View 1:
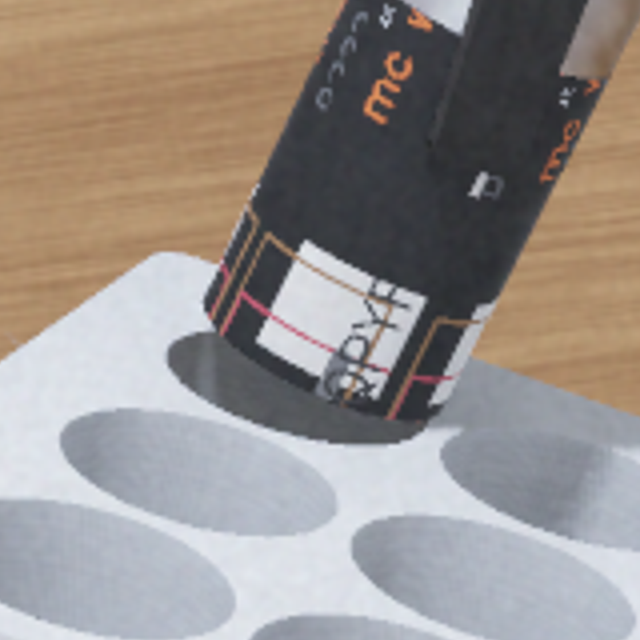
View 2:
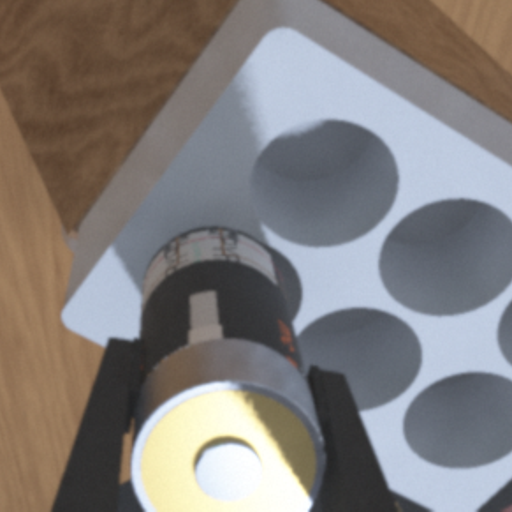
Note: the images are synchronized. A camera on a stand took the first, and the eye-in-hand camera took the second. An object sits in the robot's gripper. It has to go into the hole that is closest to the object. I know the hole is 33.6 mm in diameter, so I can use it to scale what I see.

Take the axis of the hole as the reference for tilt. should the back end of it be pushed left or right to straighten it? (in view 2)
left
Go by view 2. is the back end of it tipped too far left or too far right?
right
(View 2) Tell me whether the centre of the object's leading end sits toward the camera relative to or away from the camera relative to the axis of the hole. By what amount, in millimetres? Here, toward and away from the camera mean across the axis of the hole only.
Toward, 4 mm
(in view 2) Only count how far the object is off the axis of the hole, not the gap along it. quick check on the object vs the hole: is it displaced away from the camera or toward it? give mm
toward the camera, 4 mm
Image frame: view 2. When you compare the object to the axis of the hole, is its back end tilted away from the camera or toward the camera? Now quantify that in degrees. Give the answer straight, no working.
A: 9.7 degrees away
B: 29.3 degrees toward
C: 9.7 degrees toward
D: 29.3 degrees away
C
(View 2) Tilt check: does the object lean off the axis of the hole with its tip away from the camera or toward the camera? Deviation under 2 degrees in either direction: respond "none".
Away
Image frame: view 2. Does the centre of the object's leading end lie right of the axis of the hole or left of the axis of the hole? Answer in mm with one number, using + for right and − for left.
-5
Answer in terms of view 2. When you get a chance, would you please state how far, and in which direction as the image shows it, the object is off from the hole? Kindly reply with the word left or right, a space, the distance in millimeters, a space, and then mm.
left 5 mm
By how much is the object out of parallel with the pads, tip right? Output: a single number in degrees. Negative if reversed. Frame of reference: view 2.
0.0
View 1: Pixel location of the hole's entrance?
[296, 386]
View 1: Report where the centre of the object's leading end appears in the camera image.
[321, 355]
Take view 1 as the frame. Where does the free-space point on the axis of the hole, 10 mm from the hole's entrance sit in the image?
[317, 313]
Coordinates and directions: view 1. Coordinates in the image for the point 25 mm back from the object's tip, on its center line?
[407, 180]
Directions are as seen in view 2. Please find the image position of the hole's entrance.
[232, 296]
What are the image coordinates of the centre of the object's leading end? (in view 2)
[212, 290]
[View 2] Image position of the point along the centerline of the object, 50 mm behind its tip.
[224, 426]
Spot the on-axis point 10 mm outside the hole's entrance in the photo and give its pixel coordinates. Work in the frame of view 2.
[234, 324]
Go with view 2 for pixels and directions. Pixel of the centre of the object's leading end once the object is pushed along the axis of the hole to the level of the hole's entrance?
[212, 283]
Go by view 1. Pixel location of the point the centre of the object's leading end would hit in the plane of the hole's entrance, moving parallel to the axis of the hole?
[315, 374]
